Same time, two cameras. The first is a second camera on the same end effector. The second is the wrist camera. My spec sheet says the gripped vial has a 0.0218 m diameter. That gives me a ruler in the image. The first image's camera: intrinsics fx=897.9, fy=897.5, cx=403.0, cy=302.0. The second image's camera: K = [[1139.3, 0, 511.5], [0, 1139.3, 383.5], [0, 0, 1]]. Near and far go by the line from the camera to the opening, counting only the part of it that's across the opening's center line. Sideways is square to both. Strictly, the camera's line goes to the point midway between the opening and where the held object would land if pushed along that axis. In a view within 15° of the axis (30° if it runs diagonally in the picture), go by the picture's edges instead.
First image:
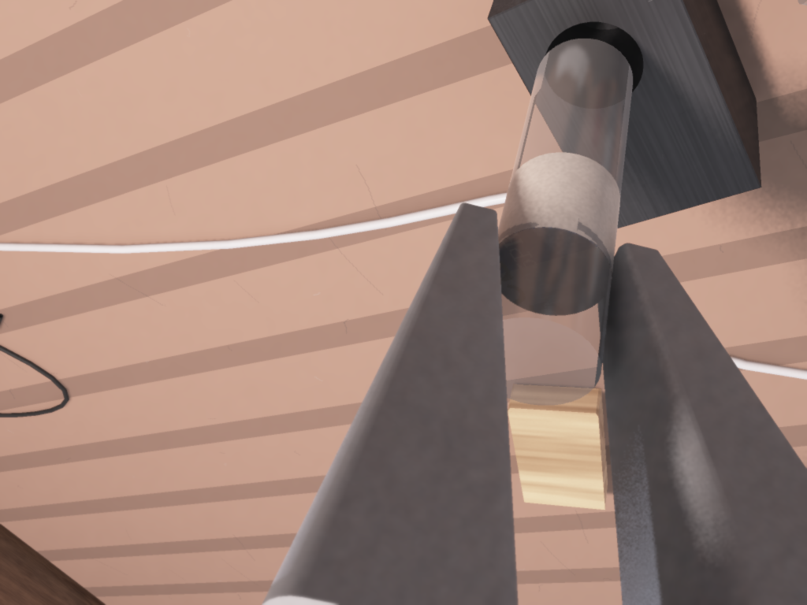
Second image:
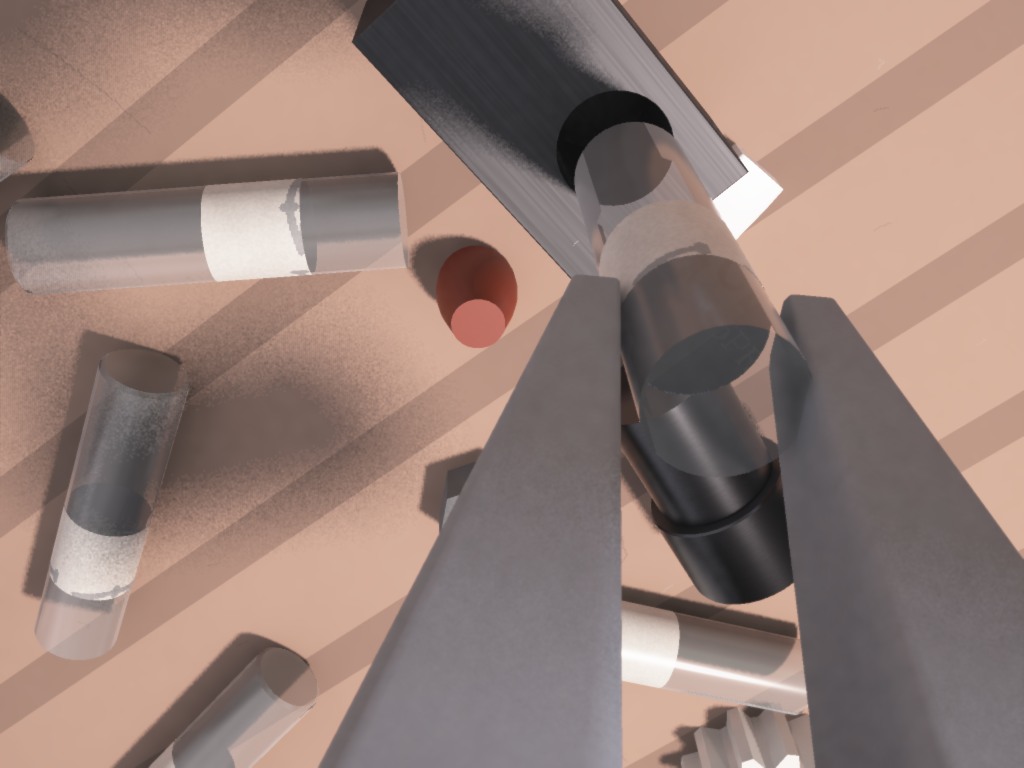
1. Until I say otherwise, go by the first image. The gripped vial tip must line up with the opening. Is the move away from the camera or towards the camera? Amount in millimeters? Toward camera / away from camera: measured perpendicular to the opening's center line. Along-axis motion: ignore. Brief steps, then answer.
The first image: leading end at (584, 79), opening at (592, 66)
The second image: leading end at (630, 176), opening at (615, 149)
Let g be the gap along the axis, d the offset away from the first image's camera, and s the offset to the right in the first image
s ≈ -1.5 mm
In the first image it looks 2.9 mm out along the axis: 0.52 g + 0.86 d + 0.01 s = 2.9
In the second image it looks 5.9 mm out along the axis: 0.32 g - 0.91 d - 0.25 s = 5.9
Solving: g = 9.9 mm, d = -2.6 mm
Final answer: 2.6 mm away
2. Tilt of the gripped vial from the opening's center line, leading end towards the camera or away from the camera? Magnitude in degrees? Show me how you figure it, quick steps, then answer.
Leading end at (584, 79)
50 mm back along its center line: (559, 219)
If it were straight, that would be at (559, 219)
The difference has a component of 0.0 px towards the camera
At about 4.0 px/mm, that's 0.0 / 4.0 = 0.0 mm
Its back end leans asin(0.0 / 50) = 0° that way
Final answer: 0°
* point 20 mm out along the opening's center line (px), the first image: (585, 114)
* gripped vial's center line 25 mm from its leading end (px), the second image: (650, 224)
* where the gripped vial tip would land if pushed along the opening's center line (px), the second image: (624, 160)
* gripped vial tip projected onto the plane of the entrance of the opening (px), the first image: (588, 56)
